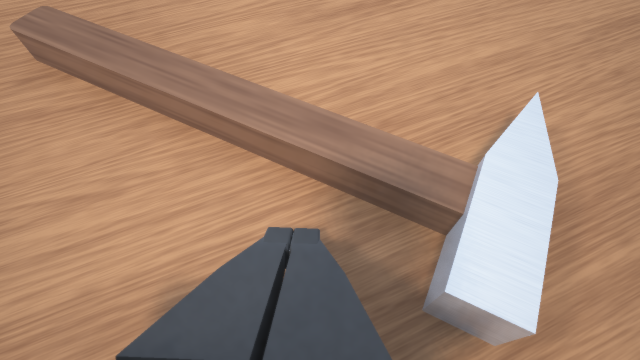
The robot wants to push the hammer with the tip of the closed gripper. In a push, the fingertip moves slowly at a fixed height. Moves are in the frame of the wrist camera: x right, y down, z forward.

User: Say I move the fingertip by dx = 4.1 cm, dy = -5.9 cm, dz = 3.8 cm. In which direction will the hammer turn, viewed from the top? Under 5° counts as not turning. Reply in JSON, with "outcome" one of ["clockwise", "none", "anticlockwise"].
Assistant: {"outcome": "clockwise"}

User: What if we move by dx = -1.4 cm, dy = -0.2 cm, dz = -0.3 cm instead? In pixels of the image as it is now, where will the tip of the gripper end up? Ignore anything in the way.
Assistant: (253, 233)

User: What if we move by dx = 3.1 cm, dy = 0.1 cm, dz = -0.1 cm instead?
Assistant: (379, 238)
